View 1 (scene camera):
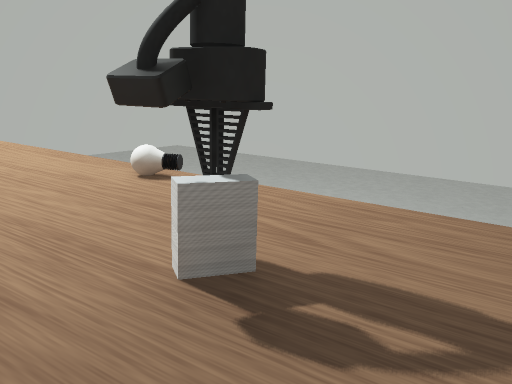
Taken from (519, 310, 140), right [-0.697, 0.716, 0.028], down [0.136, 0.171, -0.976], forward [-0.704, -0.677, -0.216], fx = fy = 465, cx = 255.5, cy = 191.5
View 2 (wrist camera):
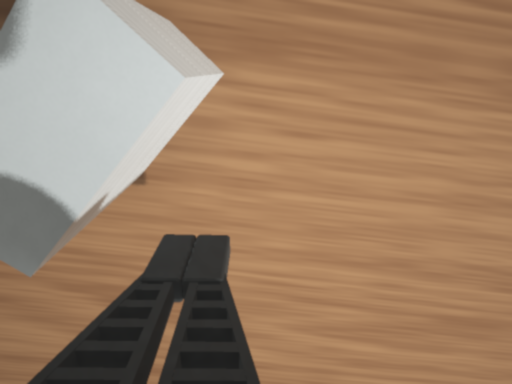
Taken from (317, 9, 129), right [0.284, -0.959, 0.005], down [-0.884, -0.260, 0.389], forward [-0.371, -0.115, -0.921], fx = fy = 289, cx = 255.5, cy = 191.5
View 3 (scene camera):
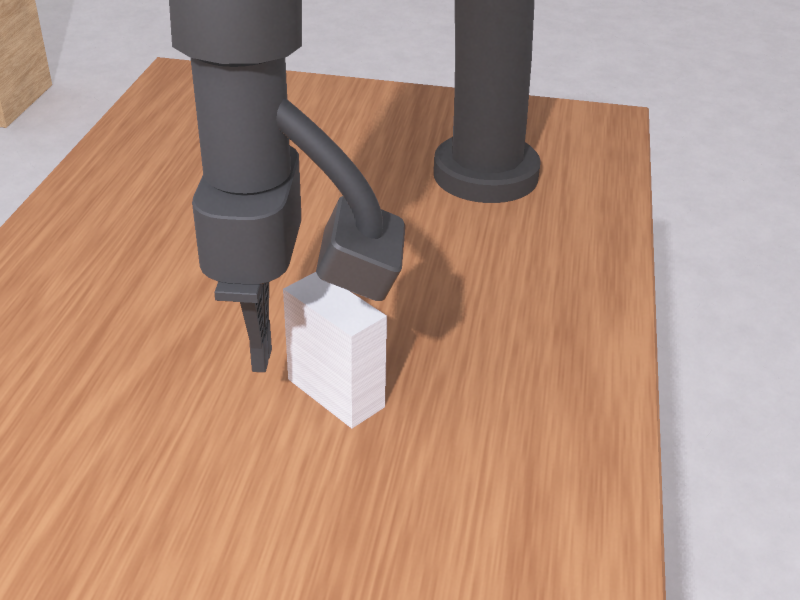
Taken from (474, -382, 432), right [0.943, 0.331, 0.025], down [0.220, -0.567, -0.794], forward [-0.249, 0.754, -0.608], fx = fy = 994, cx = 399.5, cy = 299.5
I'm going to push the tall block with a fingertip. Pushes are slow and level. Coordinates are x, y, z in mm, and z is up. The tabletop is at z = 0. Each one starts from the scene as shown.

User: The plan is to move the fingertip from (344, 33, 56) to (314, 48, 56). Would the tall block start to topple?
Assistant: No.

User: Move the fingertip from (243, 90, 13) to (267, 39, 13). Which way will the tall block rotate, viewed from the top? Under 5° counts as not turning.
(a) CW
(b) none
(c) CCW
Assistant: c
